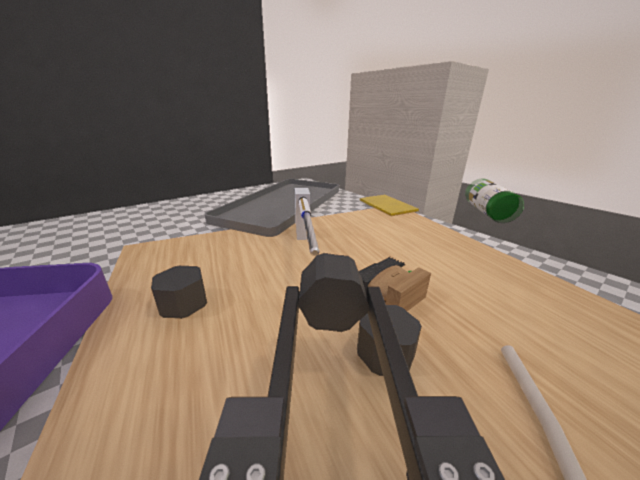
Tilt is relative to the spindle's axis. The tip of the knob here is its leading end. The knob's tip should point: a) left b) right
a
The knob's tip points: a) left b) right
b
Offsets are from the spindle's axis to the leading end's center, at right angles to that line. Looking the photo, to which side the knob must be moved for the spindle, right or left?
Left
